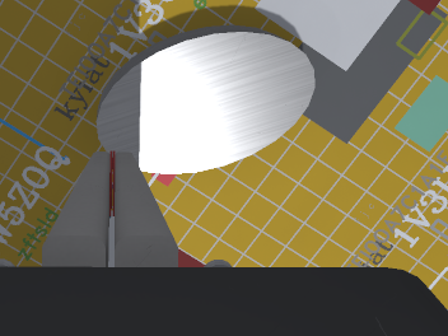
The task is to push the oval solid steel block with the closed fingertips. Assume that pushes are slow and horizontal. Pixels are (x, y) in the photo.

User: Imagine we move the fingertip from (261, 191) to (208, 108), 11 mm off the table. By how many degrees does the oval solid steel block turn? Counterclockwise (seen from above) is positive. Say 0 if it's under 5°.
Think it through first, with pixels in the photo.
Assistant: In the photo, it goes mostly up.
The center of mass is at (201, 98).
The push's line passes through the center of mass.
Pushing up, through the center of mass, slides it with almost no turn.
Answer: 0
